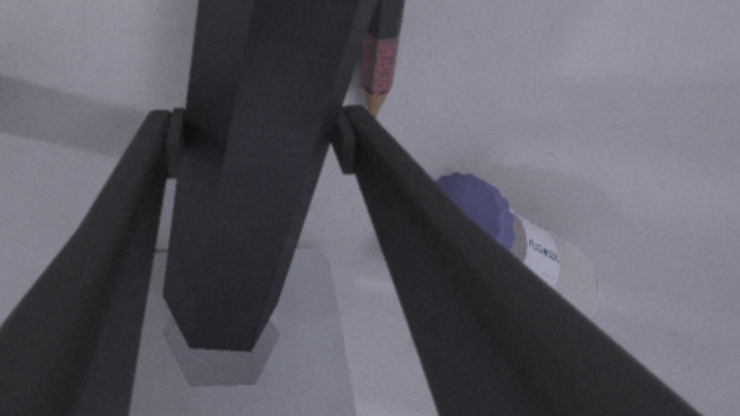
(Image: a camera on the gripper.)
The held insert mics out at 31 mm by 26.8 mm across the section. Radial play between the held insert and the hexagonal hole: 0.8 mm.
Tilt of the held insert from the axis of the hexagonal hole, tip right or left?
left
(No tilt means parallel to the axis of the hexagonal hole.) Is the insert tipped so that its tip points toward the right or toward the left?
Its tip points toward the left.
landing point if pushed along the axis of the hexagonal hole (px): [221, 319]
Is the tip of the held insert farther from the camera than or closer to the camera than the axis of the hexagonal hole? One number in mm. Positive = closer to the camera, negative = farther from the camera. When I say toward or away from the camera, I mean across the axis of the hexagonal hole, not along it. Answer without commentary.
-3
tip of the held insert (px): [220, 299]
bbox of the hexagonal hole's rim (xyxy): [164, 282, 280, 386]
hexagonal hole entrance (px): [222, 330]
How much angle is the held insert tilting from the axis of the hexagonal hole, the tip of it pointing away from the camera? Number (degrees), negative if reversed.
1
